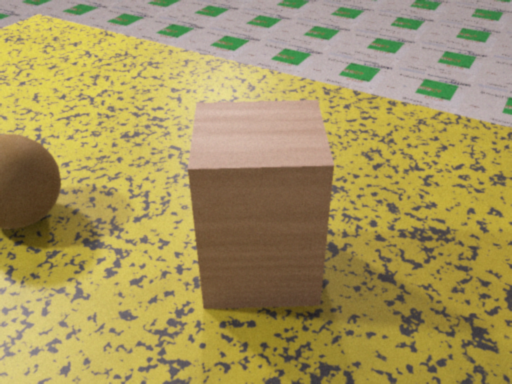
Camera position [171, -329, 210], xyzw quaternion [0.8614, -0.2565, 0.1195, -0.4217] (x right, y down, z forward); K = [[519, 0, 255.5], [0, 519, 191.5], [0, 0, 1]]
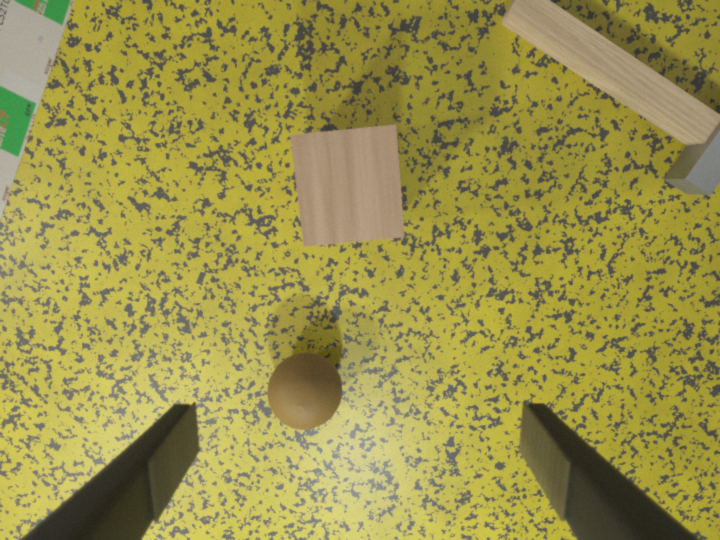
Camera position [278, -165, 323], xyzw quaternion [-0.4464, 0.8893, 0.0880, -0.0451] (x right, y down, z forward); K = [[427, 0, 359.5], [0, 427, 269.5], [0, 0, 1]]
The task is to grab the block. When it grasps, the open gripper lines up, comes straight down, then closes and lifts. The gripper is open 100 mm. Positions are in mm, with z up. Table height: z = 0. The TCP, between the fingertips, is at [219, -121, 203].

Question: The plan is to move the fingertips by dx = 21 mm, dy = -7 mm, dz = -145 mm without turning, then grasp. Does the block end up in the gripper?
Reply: No.

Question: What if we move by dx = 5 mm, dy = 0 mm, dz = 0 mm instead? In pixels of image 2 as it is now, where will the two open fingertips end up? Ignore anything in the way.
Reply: [188, 415] and [512, 415]

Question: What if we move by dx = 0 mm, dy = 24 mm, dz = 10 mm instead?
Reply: [122, 490] and [462, 489]
